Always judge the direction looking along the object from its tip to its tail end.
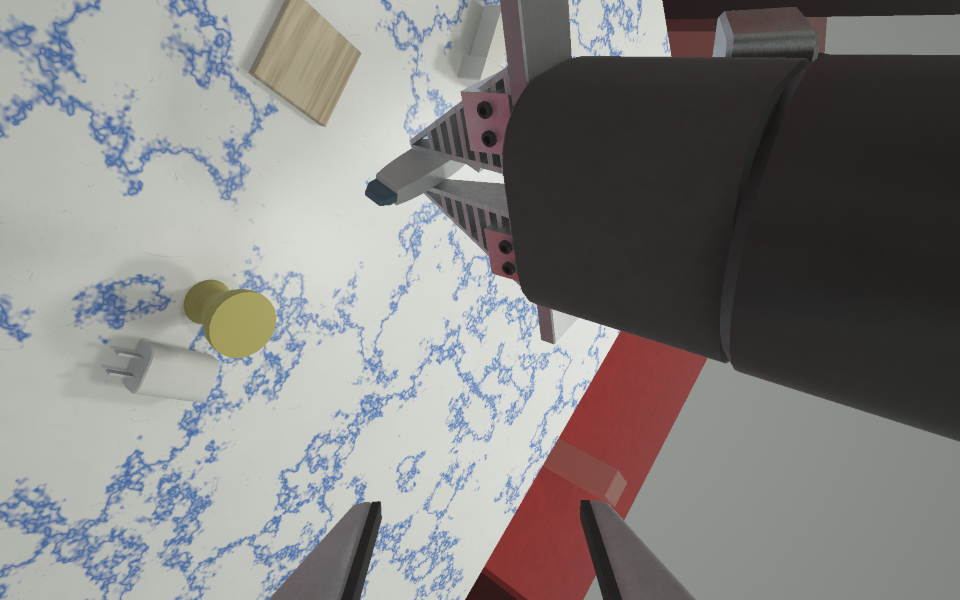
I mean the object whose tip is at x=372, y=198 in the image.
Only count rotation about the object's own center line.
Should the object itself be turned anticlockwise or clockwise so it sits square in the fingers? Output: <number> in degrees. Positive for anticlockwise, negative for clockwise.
26
